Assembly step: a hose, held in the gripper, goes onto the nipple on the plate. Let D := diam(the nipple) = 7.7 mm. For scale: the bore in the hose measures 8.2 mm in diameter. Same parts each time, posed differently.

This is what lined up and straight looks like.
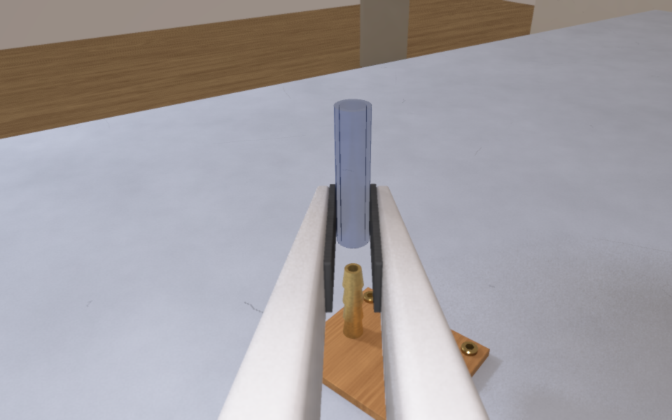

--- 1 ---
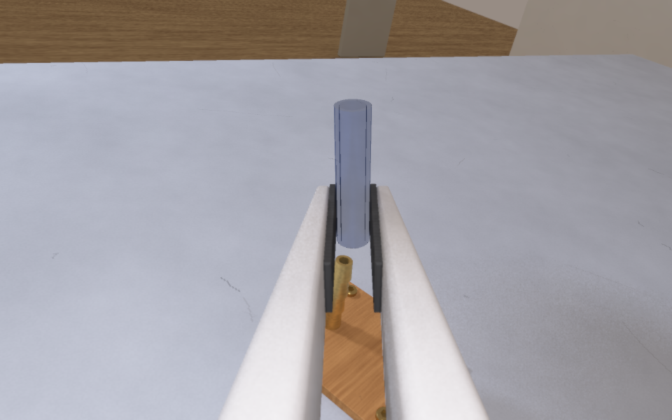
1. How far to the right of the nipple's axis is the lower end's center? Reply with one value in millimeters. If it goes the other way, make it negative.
1.4
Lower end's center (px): (353, 239)
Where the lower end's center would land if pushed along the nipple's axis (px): (348, 260)

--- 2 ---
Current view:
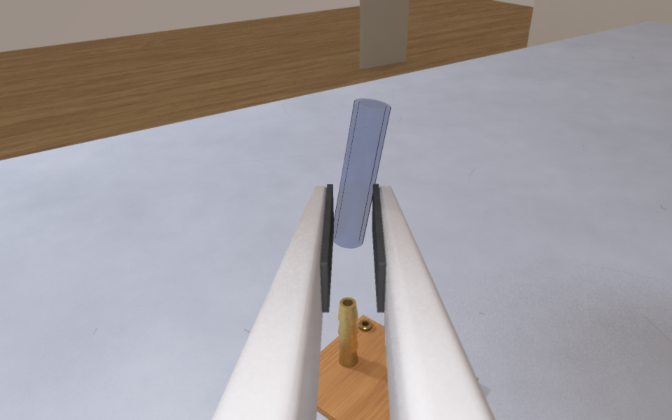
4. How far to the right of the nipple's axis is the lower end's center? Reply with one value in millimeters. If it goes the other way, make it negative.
-0.1
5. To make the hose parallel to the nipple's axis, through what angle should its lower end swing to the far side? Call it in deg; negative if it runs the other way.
3
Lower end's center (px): (347, 239)
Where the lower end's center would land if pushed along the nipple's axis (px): (347, 305)

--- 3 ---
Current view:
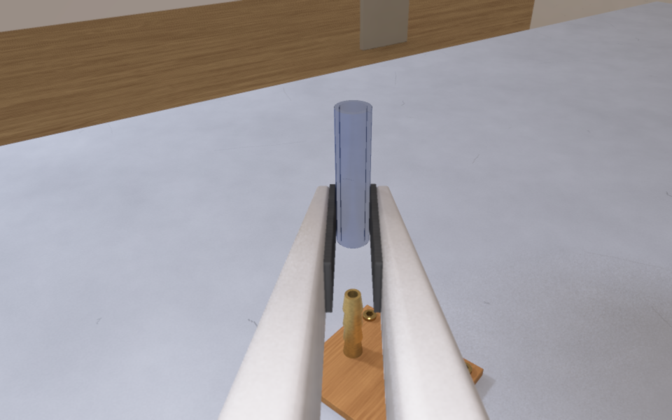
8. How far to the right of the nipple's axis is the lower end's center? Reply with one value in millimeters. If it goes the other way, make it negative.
0.1
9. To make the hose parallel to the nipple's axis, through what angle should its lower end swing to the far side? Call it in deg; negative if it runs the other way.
0
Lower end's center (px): (352, 239)
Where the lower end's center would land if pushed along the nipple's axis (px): (352, 294)

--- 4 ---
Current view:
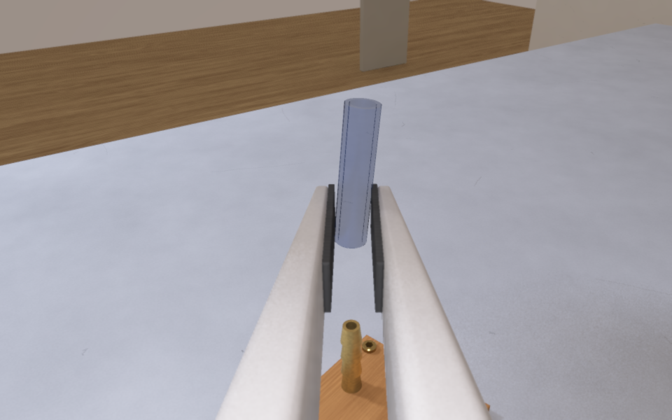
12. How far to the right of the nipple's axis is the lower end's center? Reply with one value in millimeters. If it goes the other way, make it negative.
-0.2
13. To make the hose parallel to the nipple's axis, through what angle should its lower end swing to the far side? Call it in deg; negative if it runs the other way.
3
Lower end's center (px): (350, 240)
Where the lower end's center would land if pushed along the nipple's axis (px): (350, 303)

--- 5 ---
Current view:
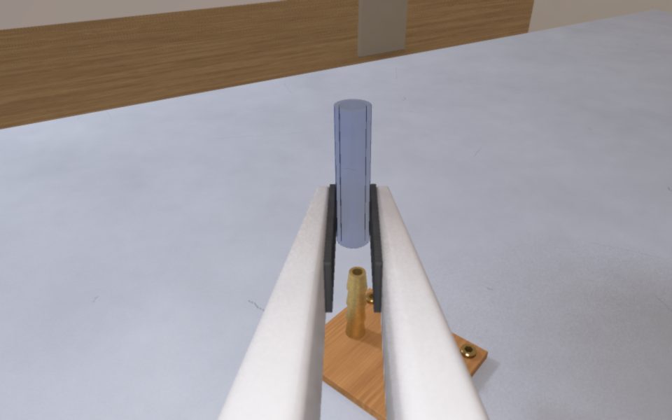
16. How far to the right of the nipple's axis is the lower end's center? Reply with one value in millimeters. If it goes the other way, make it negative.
-1.9
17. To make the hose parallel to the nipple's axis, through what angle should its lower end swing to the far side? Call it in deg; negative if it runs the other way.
1
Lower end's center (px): (353, 239)
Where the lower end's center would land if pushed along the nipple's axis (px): (352, 276)

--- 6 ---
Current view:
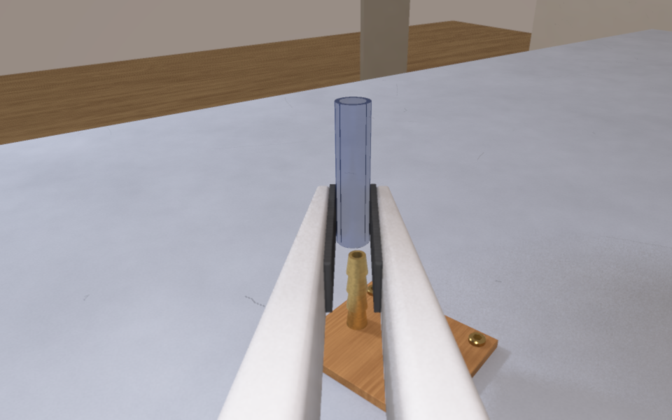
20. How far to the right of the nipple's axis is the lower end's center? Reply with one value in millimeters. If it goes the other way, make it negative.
-1.4
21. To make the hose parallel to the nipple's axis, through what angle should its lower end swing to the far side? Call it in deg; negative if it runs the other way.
3
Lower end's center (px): (352, 240)
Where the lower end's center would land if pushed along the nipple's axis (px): (352, 255)

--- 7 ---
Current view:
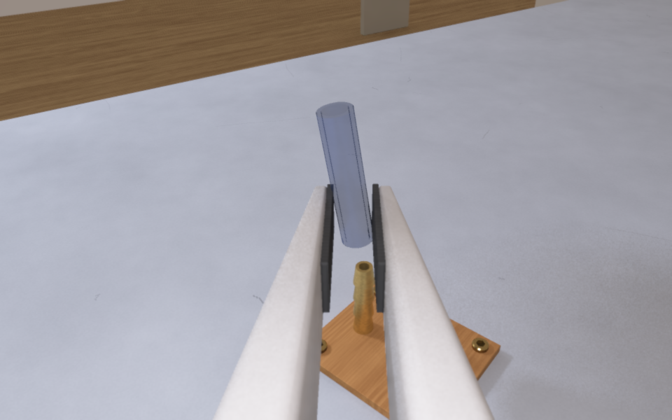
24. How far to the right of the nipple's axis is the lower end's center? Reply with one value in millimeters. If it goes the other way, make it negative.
-2.2
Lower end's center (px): (357, 238)
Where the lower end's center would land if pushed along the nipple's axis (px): (357, 261)
